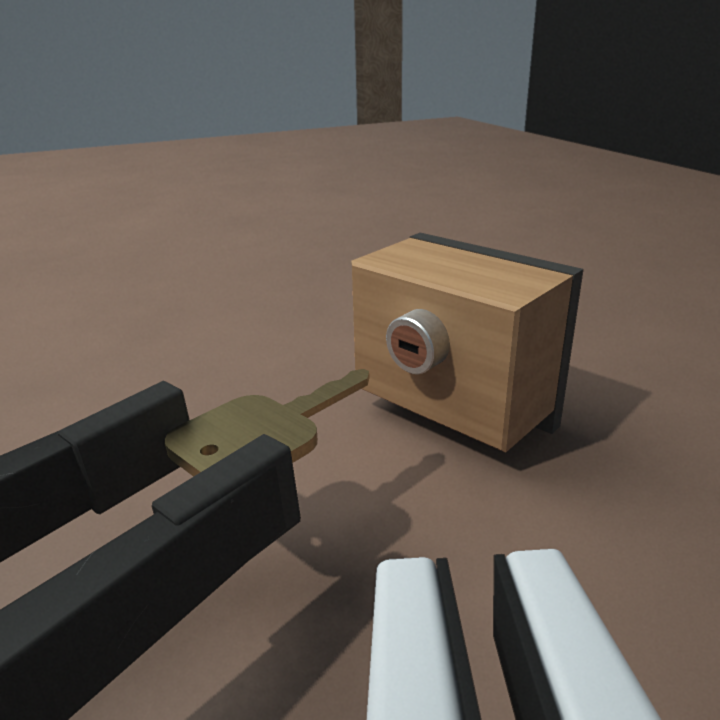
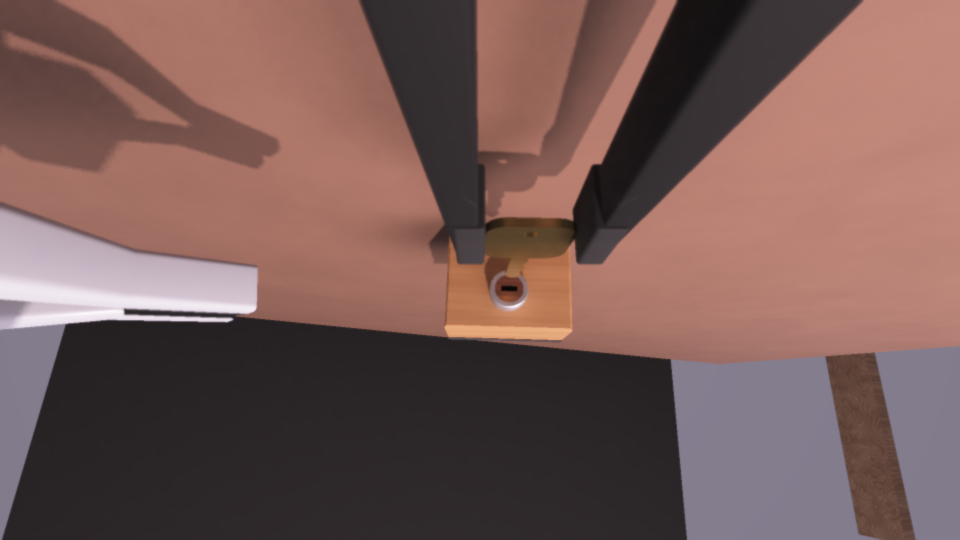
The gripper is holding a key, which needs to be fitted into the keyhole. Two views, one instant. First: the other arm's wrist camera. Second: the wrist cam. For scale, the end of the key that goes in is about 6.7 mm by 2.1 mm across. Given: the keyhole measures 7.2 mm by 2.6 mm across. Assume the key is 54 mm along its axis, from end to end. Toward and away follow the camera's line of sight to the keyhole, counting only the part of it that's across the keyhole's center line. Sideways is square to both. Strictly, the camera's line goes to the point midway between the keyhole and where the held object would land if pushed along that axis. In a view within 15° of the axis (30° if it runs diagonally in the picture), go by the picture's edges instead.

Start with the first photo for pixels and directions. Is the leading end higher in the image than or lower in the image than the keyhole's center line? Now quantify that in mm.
lower, 0.7 mm

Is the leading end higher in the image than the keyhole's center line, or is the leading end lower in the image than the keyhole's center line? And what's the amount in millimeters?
lower, 0.7 mm

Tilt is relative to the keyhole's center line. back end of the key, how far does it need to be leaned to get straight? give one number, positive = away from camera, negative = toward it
-2.5°

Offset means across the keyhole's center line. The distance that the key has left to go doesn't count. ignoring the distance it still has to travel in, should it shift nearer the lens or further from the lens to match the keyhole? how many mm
nearer the lens, 0.9 mm

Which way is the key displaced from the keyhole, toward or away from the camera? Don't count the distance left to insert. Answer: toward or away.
away

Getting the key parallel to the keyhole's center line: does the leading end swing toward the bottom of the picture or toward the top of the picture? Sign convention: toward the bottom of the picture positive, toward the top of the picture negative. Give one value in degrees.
-1.5
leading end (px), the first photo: (366, 373)
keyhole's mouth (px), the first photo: (408, 346)
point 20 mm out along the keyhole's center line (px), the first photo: (360, 373)
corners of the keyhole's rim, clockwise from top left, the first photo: (398, 339), (418, 346), (418, 354), (398, 347)
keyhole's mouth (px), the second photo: (509, 288)
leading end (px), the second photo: (512, 275)
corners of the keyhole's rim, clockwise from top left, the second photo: (501, 285), (517, 285), (517, 291), (501, 291)
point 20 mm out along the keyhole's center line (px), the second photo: (512, 275)
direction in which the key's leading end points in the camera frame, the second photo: [-0.05, 0.29, 0.95]
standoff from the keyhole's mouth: 17.4 mm
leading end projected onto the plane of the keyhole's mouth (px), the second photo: (509, 286)
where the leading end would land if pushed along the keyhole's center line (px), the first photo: (407, 349)
